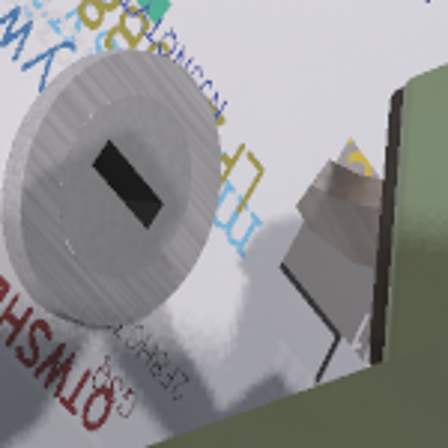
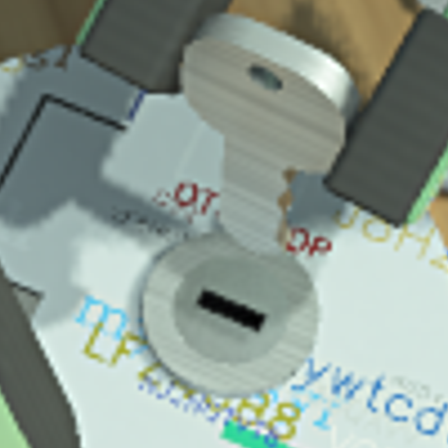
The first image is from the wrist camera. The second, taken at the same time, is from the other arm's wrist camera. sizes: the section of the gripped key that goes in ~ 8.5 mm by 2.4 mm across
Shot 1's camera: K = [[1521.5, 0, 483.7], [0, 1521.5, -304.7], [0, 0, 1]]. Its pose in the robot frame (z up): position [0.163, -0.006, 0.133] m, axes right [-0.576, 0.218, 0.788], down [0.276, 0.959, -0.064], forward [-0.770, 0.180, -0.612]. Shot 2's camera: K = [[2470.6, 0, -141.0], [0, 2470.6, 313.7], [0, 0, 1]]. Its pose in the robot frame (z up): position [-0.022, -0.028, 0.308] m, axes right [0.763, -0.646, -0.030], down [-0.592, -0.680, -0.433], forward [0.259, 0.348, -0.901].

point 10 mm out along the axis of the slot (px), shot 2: [237, 279]
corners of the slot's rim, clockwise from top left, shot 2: [203, 287], [267, 315], [258, 333], [194, 305]
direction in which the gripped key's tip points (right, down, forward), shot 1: [-0.82, 0.02, 0.57]
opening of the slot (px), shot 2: [230, 310]
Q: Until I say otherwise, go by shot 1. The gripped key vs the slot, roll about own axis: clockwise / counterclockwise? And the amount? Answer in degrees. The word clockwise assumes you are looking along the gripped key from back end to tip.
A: clockwise, 5°
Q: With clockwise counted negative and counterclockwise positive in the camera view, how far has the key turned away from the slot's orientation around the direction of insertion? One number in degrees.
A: -5°
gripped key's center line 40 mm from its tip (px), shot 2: [274, 56]
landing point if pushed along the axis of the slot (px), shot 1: [117, 185]
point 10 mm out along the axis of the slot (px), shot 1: [214, 193]
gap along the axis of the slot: 21.2 mm
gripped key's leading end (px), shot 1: [311, 204]
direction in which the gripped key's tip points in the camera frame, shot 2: [0.09, 0.44, 0.89]
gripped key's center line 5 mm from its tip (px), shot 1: [362, 216]
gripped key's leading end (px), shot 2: [254, 240]
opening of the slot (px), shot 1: [128, 184]
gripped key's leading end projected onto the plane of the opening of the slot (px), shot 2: [240, 308]
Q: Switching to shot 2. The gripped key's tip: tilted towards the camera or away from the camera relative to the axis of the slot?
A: towards
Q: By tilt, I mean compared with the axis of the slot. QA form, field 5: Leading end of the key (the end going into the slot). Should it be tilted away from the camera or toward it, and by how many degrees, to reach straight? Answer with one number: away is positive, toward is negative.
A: 4°
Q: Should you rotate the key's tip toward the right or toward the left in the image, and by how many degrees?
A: Toward the left, 3°
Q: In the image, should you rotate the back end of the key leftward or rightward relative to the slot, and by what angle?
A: Rightward, 3°
